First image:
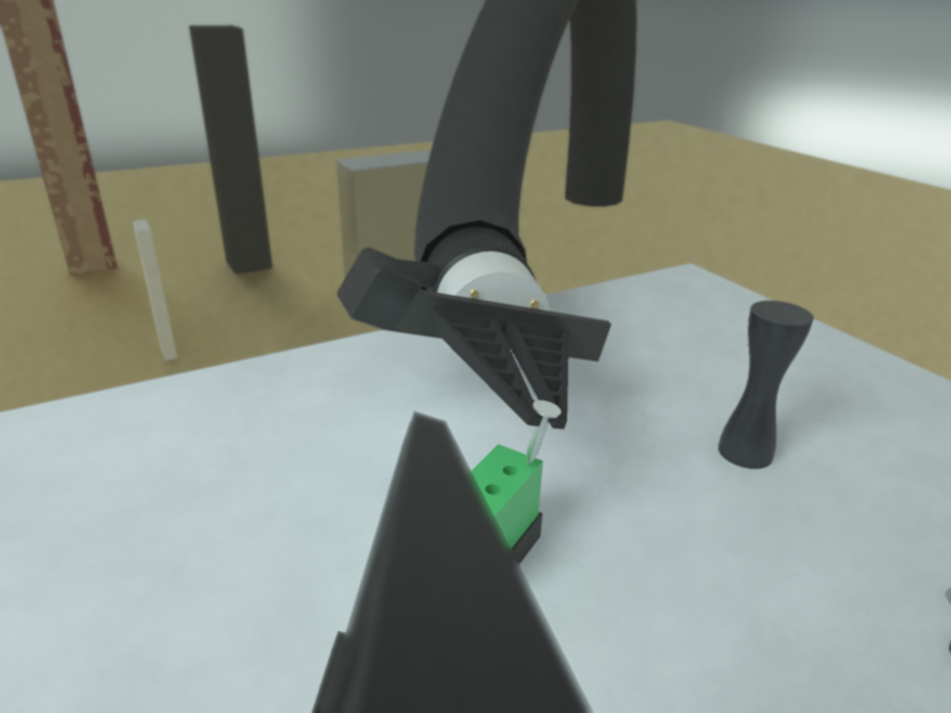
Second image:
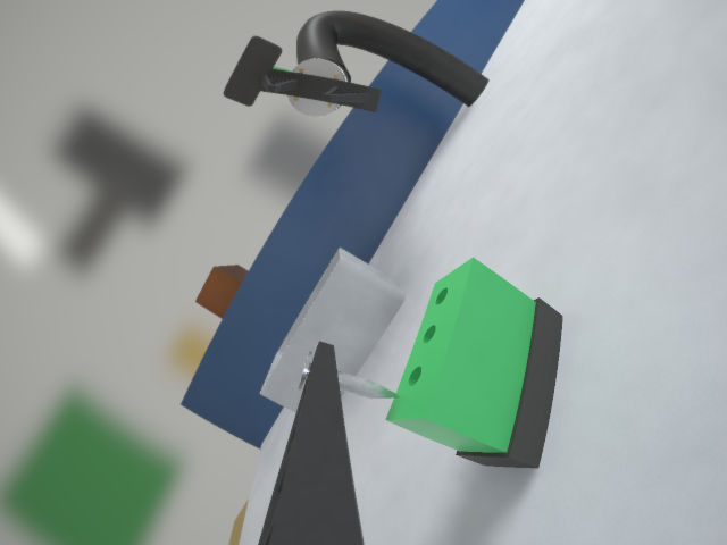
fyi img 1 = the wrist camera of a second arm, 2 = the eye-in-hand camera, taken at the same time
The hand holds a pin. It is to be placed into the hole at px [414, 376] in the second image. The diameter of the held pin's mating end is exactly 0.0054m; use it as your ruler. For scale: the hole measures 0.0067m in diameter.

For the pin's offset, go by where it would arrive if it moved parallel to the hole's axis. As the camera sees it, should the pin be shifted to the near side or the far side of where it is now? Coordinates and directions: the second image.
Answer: the near side
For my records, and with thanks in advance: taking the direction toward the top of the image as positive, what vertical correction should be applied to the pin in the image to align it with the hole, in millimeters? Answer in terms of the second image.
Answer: +8 mm
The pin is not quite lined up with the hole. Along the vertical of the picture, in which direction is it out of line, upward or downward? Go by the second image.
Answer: Downward
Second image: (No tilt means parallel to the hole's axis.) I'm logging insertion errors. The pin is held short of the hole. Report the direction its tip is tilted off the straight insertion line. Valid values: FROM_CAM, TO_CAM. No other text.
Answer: TO_CAM
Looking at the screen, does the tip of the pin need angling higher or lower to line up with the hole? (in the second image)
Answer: Lower
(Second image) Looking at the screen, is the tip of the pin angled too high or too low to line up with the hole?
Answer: Too high
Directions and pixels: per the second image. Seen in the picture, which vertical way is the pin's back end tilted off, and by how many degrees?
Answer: Down, 11.9°
